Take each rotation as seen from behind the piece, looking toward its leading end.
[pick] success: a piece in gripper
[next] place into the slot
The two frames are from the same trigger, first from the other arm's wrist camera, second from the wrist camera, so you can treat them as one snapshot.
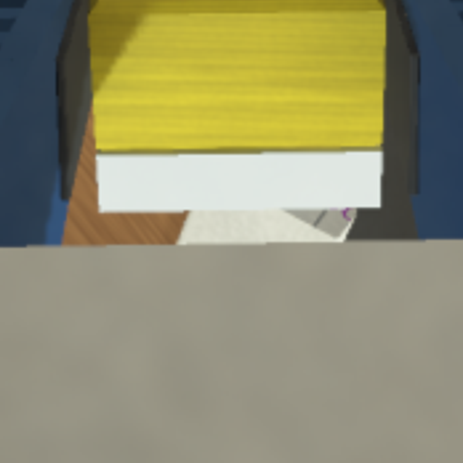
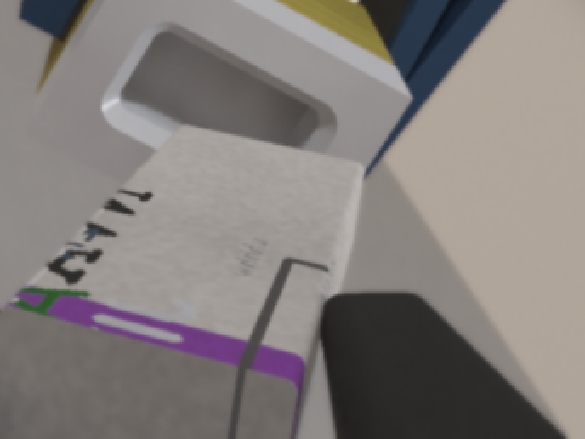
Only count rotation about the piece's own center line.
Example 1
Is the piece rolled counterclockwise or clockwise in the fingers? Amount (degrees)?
Clockwise, 10°
